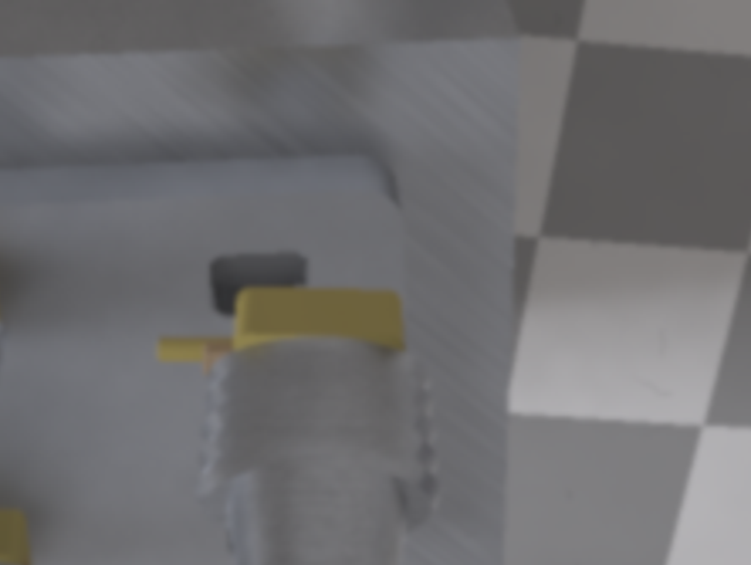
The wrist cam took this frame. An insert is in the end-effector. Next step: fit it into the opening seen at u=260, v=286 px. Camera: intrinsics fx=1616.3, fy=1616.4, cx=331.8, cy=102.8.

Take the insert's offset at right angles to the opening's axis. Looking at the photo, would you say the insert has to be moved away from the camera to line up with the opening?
Yes
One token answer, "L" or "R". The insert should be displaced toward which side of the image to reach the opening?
L
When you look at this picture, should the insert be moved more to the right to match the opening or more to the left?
left
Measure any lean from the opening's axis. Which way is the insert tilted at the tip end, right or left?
Right
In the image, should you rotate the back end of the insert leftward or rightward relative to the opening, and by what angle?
Rightward, 2.6°
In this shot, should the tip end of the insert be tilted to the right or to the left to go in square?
It should be tilted to the left.
